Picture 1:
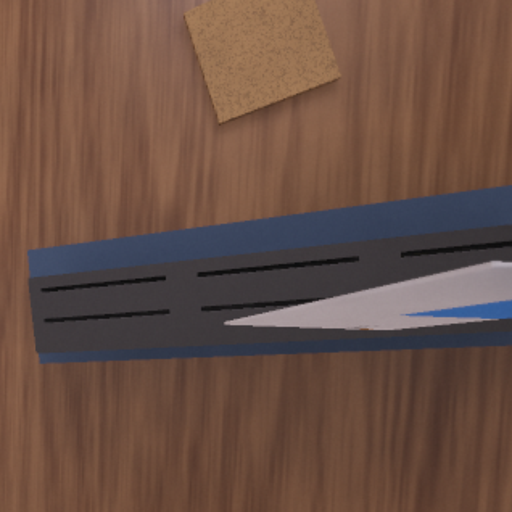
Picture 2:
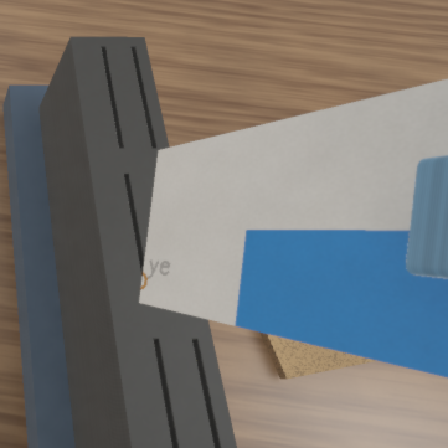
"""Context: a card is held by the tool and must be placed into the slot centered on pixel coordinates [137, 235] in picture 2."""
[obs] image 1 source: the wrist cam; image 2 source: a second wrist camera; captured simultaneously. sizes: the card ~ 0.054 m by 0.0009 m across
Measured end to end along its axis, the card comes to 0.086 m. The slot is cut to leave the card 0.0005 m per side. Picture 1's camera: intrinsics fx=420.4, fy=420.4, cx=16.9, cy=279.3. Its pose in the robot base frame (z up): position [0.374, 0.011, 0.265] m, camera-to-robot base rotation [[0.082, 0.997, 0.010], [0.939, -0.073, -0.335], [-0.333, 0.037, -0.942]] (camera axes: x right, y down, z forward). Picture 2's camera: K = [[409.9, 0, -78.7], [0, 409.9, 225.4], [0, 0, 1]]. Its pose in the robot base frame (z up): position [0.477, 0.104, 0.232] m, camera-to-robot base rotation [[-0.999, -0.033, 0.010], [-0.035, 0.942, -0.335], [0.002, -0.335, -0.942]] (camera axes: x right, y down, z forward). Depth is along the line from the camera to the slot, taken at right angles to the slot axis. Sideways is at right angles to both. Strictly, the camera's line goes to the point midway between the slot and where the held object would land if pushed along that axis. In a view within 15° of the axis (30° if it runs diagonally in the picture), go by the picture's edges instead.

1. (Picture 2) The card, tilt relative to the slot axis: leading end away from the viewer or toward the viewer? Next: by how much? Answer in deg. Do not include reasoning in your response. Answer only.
toward, 1°
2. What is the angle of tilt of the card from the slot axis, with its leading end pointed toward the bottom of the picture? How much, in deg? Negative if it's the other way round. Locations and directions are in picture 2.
-22
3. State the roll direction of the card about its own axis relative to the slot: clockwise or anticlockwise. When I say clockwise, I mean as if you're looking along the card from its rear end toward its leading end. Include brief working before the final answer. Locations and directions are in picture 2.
Across its leading end, its midline runs from [140, 298] to [158, 154]
Matched to the slot, that would run from [147, 299] to [151, 153]
So it's rolled about 6° clockwise
=> clockwise
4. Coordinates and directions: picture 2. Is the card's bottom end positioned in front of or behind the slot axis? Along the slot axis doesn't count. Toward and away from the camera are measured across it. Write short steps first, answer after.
Picture 2: leading end at [149, 226], slot at [137, 235]
Picture 1: leading end at [304, 326], slot at [277, 303]
Let g be the gap along the axis, d the offset away from picture 2's camera, and s the offset downward in picture 2
s ≈ -0.5 mm
In picture 2 it looks 4.9 mm out along the axis: 0.54 g + 0.84 d = 4.9
In picture 1 it looks 10.0 mm out along the axis: 0.23 g - 0.83 d + 0.51 s = 10.0
Solving: g = 19.8 mm, d = -6.9 mm
=> in front
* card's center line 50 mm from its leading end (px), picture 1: [446, 305]
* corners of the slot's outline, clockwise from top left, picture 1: [202, 307], [362, 294], [362, 300], [202, 311]
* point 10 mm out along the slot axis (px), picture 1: [284, 306]
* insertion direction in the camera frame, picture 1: [0.33, -0.04, 0.94]
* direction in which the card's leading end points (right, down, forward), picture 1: [0.03, 0.20, 0.98]
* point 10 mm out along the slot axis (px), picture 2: [150, 227]
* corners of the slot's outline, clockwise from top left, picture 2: [124, 174], [128, 174], [152, 303], [147, 303]
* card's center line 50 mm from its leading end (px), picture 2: [310, 224]
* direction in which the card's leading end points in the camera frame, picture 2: [-0.20, 0.01, 0.98]
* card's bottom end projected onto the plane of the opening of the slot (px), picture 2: [123, 242]
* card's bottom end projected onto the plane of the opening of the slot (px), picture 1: [288, 318]
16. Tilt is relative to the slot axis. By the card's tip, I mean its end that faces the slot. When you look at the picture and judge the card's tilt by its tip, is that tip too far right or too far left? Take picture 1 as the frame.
The tip is too far left.
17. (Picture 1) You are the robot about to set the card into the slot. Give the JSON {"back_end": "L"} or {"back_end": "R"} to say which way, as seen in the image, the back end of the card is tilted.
{"back_end": "R"}
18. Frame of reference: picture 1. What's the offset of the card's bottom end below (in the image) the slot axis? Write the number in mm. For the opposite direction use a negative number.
5.8
